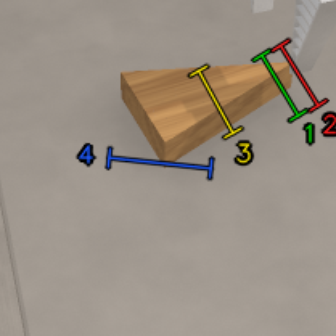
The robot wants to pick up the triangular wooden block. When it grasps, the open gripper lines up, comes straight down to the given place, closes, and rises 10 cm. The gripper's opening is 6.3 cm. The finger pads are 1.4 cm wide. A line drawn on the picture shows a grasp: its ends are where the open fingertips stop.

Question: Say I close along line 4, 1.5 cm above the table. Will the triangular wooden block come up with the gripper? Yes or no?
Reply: No
